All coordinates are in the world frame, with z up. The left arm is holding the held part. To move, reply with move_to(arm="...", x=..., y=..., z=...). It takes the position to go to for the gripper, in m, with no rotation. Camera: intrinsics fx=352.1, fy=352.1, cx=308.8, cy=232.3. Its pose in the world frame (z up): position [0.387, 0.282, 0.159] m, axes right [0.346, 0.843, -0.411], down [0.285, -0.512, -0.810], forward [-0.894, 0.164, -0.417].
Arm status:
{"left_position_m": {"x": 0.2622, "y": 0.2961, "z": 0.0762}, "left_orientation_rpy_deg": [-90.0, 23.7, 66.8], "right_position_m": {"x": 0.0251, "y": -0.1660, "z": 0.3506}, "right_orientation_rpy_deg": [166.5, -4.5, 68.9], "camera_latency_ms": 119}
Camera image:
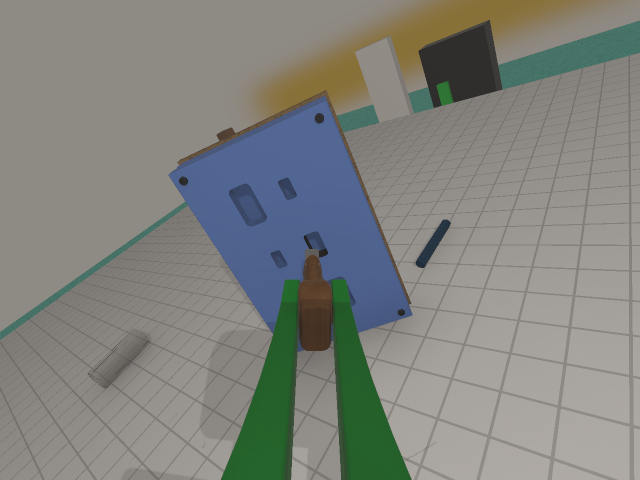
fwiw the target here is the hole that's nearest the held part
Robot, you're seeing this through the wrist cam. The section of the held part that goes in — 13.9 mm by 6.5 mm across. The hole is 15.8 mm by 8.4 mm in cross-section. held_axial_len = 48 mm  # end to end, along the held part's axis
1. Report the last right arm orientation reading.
[166.5, -4.5, 68.9]

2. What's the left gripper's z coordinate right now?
0.0762 m

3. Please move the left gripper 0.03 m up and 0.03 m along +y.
move_to(arm="left", x=0.2622, y=0.3261, z=0.1062)
